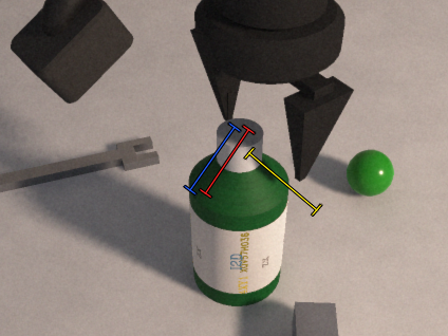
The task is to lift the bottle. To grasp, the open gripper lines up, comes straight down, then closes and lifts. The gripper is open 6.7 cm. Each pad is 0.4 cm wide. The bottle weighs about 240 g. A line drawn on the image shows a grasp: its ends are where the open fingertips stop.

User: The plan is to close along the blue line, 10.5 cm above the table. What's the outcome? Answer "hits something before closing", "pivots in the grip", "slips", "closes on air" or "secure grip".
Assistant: slips
